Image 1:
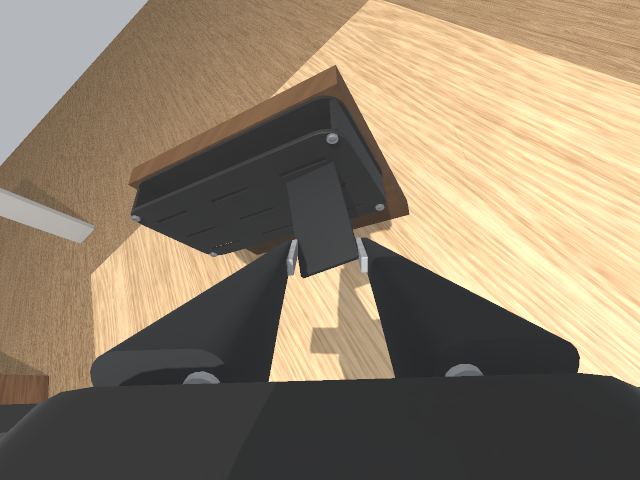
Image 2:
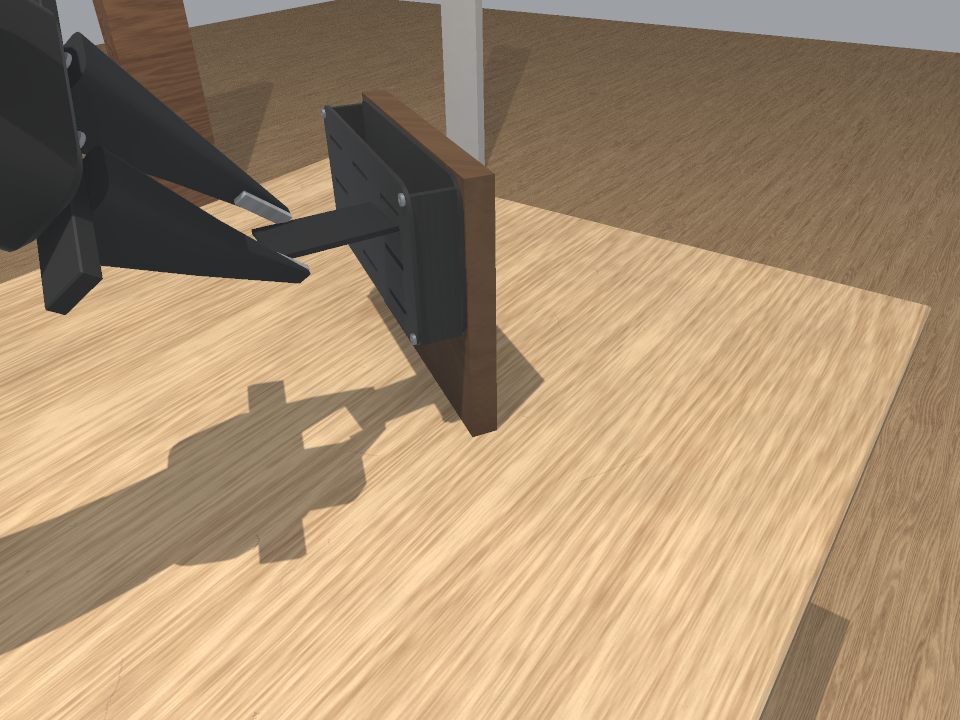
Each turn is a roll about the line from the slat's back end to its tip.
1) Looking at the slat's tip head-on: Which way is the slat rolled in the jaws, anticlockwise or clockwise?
clockwise
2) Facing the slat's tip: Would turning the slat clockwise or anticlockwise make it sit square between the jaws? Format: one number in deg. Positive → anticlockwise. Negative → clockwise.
+22.2
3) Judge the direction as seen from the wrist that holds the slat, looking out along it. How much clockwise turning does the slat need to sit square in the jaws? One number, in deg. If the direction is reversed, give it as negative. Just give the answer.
+22.2
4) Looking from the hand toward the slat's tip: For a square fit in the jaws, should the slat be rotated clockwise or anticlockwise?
clockwise
